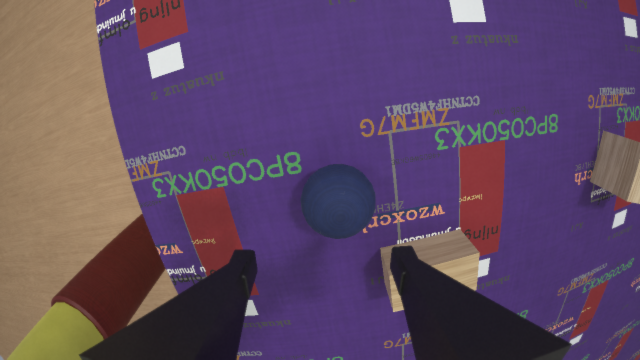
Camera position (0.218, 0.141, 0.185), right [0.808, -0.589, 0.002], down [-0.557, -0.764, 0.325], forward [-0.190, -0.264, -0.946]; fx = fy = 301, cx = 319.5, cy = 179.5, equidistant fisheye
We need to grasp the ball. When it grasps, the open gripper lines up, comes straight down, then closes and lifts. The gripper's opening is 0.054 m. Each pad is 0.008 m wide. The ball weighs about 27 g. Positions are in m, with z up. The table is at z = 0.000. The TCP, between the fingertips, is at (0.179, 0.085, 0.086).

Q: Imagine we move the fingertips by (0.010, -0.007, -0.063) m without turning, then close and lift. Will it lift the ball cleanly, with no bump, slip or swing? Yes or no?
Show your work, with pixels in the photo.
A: Open fingertips: (296, 201) and (387, 198)
Their height above the table: 0.023 m
Way in: clear.
The fingers overlap it by 0.021 m from their tips.
Width at the pads: 0.043 m
Once gripped, the pads press on it about 10° from head-on.
Weight: about 27 g
Center of mass: (338, 201), 0.001 m horizontally from the middle of where it's gripped
The pads can hold that.
Answer: Yes

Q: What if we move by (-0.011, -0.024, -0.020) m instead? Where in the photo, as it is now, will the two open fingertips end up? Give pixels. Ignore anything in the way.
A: (280, 281) and (387, 278)

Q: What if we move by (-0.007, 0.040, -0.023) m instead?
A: (199, 176) and (317, 173)

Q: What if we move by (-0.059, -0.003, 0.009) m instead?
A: (171, 327) and (281, 337)

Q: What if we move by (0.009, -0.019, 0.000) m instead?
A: (302, 281) and (428, 275)
